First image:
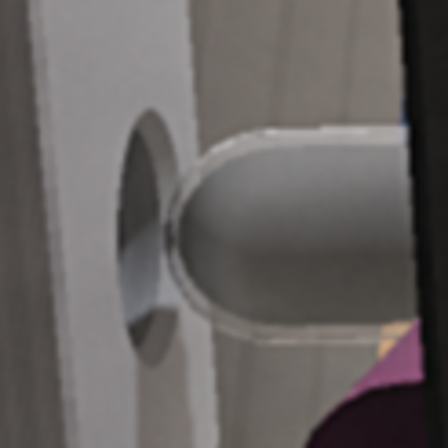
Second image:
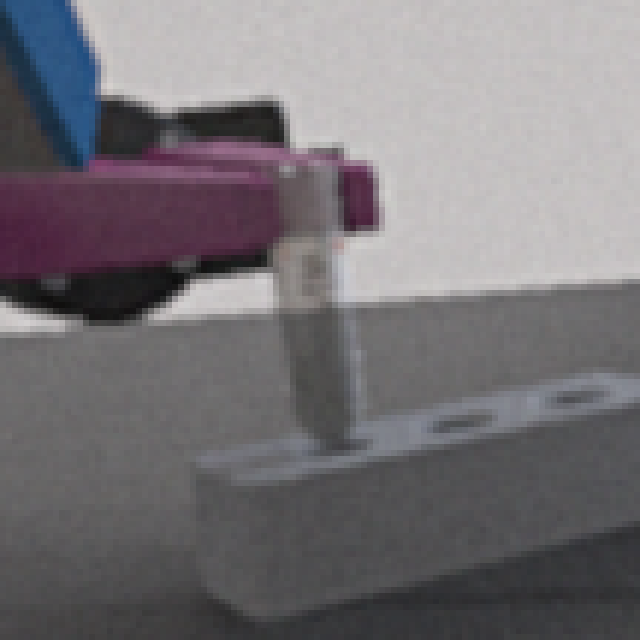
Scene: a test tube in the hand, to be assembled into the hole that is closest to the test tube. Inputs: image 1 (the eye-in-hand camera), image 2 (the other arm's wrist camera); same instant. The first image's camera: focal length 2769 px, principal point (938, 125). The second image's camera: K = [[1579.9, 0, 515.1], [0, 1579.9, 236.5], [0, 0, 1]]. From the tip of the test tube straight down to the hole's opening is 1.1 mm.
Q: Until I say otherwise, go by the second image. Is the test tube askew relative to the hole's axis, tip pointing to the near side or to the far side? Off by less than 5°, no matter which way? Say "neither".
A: neither

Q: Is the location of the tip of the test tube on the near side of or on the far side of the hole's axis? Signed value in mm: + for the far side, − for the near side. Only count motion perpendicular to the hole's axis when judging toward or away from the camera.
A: 0
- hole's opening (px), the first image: (152, 238)
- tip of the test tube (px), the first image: (168, 238)
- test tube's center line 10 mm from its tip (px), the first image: (318, 235)
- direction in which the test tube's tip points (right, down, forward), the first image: [-1.00, 0.02, -0.03]
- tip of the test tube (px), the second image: (330, 443)
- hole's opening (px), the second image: (330, 448)
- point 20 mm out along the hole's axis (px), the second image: (318, 346)
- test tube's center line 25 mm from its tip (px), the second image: (315, 315)
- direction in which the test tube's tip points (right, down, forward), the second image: [0.11, 0.99, 0.07]
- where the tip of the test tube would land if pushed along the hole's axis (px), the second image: (330, 448)
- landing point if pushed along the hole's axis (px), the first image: (152, 238)
